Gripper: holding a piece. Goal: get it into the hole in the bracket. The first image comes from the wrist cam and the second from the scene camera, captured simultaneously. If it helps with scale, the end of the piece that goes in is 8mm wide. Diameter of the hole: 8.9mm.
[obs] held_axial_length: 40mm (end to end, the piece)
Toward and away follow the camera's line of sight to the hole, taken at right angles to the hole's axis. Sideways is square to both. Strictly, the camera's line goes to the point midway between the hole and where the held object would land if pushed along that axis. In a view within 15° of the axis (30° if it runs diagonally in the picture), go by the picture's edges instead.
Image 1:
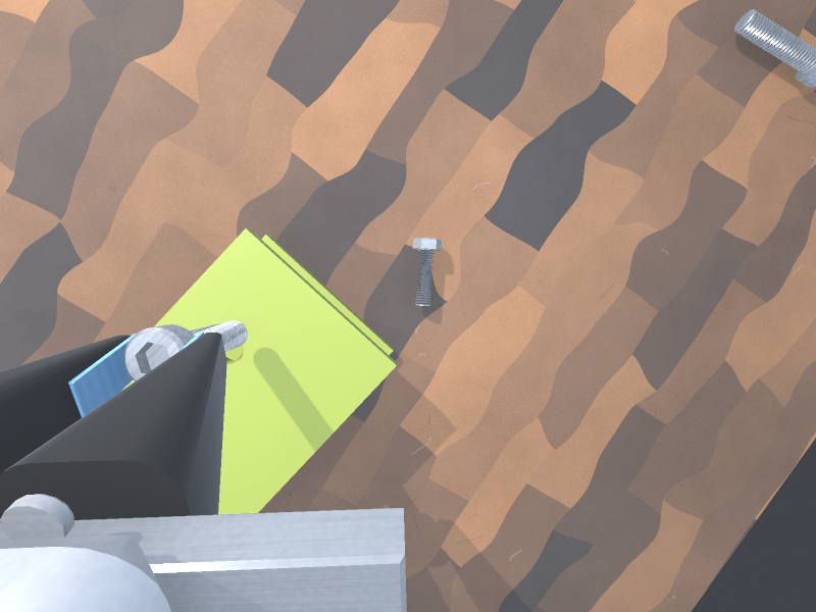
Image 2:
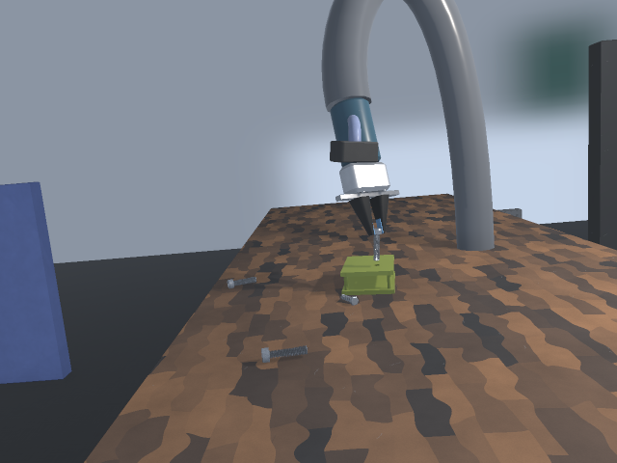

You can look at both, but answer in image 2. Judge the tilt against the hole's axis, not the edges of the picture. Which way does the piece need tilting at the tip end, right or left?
Right

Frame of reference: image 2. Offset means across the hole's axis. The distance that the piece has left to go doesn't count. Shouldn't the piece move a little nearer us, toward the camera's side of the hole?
No

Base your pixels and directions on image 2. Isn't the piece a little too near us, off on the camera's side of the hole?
Yes
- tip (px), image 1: (234, 333)
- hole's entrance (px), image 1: (229, 350)
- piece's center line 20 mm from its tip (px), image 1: (201, 344)
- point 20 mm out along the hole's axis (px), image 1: (202, 365)
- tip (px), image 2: (376, 260)
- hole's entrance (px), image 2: (376, 265)
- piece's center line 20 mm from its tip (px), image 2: (376, 244)
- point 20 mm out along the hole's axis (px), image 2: (375, 249)
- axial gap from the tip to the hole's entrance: 8.2 mm
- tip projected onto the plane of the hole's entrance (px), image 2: (376, 266)
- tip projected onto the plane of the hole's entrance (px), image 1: (243, 329)
